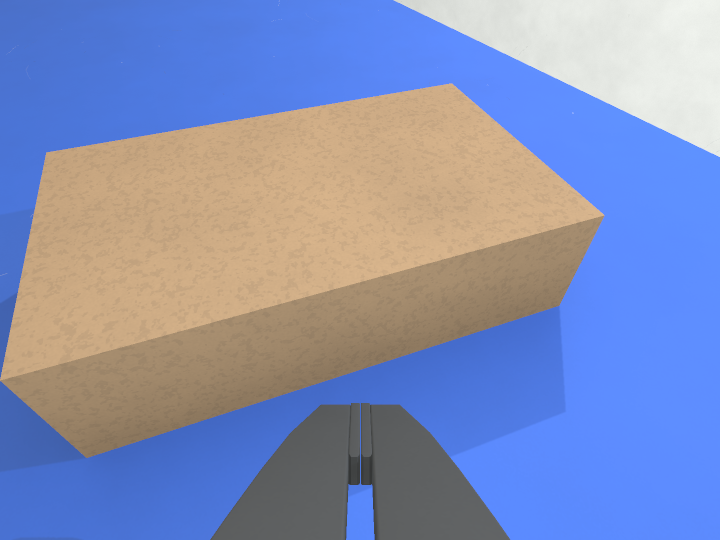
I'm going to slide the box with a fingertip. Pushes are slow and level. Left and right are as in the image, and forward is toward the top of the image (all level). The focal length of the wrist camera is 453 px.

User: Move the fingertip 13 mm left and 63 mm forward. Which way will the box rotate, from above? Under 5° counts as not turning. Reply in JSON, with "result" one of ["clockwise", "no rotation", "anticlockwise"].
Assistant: {"result": "no rotation"}
